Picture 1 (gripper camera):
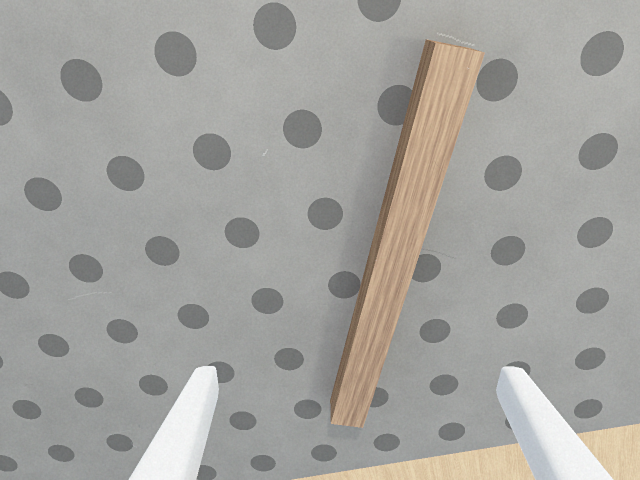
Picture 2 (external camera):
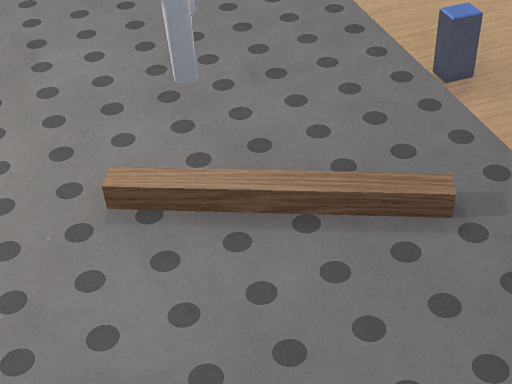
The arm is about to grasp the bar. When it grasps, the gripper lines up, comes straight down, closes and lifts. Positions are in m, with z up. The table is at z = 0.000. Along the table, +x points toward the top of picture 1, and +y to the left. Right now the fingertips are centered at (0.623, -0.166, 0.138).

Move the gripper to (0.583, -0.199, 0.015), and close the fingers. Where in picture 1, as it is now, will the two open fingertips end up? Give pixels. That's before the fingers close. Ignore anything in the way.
(332, 262) and (465, 263)

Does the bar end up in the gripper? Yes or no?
Yes

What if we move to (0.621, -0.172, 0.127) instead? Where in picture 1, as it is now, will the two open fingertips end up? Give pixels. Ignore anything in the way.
(248, 356) and (506, 356)

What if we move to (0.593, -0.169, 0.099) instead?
(254, 360) and (452, 361)

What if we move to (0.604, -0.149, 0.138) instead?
(162, 430) and (423, 431)

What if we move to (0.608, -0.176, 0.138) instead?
(261, 419) and (526, 420)

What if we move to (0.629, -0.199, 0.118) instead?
(345, 312) and (594, 313)

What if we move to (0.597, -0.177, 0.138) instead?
(264, 447) and (519, 447)

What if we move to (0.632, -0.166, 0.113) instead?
(231, 293) and (474, 293)
